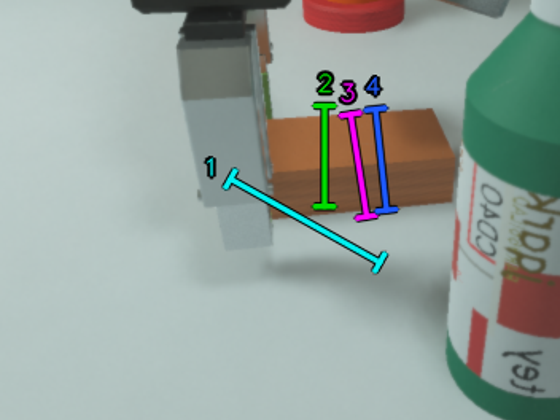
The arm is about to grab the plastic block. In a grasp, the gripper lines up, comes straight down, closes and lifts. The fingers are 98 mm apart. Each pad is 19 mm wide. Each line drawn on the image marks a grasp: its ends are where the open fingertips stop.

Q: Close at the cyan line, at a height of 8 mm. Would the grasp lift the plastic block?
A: No
